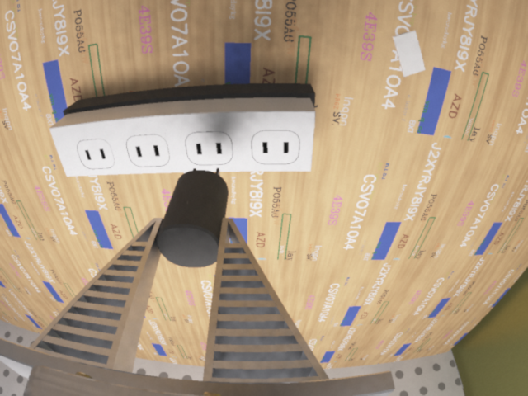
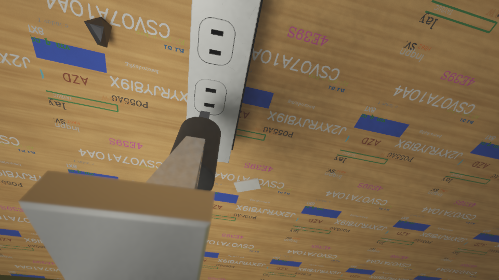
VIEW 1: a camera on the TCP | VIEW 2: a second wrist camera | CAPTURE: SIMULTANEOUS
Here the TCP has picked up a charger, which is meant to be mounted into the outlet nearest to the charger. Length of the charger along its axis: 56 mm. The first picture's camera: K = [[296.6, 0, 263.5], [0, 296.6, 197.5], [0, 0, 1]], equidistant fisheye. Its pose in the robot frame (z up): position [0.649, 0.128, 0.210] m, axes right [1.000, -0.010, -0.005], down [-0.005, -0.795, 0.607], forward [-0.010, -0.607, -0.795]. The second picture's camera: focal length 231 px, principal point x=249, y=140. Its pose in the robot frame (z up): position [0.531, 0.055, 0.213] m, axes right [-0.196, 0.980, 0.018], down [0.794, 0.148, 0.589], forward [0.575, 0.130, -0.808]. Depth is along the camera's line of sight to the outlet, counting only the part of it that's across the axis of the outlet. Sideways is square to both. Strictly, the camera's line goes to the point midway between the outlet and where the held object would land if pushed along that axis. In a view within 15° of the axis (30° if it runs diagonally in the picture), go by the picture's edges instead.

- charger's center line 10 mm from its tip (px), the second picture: x=202, y=128
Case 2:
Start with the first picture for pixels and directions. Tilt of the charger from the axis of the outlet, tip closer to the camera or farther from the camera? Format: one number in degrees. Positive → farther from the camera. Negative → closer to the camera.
1
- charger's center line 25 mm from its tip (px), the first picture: x=199, y=200
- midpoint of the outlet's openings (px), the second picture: x=210, y=98
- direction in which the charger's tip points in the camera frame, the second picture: [-0.02, -0.61, 0.80]
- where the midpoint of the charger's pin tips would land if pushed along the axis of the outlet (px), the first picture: x=214, y=148
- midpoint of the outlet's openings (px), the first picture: x=208, y=148
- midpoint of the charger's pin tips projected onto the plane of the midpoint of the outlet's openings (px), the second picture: x=209, y=101
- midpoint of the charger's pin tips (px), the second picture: x=204, y=119
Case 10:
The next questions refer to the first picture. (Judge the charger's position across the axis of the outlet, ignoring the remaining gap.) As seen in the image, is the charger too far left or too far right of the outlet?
Too far right
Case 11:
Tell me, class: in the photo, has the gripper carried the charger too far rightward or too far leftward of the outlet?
It has carried it too far rightward.
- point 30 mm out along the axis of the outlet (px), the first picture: x=200, y=175
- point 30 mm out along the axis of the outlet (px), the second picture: x=204, y=117
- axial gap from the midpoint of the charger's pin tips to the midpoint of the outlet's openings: 27 mm
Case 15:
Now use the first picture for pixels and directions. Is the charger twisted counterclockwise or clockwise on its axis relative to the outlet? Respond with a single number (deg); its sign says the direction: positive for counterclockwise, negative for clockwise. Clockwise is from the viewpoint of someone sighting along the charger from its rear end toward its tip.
-1
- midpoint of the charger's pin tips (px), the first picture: x=207, y=172
